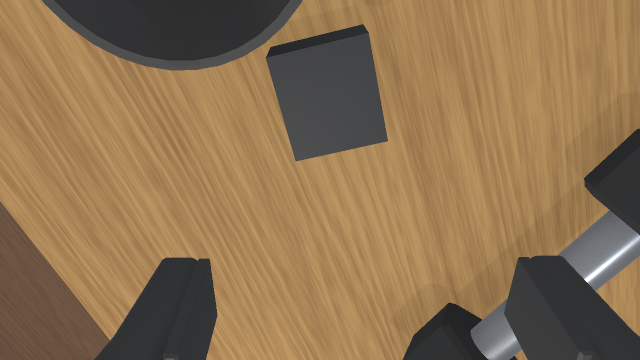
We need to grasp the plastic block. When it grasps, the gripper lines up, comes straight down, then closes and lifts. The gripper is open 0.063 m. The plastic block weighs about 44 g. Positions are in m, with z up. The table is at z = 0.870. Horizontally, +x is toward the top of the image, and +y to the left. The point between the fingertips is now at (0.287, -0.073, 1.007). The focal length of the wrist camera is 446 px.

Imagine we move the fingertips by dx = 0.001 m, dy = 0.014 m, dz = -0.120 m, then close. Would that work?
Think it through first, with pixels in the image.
Open fingertips: (236, 104) and (375, 104)
Their height above the table: 0.016 m
Way in: a finger hits the plastic block at (379, 93).
Answer: No.
